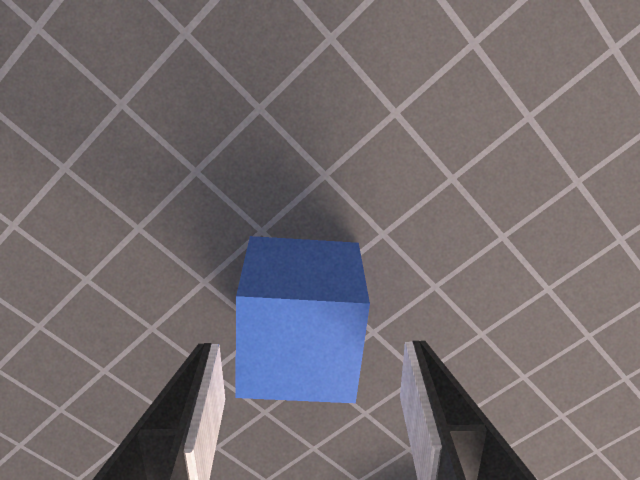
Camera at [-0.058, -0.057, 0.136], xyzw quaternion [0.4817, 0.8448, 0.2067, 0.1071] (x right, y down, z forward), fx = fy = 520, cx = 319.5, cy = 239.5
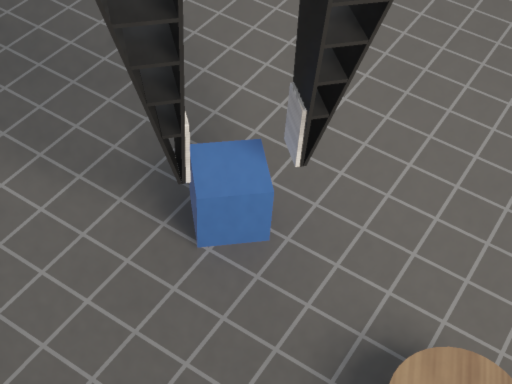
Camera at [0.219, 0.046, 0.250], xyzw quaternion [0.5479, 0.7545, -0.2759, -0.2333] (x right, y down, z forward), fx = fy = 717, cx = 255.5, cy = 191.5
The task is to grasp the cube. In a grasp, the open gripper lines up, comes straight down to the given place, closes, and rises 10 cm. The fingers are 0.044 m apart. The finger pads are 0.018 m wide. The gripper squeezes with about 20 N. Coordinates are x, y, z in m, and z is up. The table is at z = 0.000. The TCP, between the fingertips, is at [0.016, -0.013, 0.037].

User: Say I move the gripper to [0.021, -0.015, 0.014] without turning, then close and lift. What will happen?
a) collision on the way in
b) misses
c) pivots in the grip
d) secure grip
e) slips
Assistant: d
